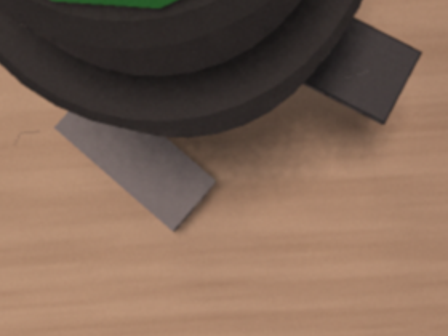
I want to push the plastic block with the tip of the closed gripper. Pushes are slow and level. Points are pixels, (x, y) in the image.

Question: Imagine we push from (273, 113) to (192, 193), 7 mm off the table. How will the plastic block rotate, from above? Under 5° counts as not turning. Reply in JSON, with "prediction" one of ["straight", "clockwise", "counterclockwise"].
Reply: {"prediction": "clockwise"}
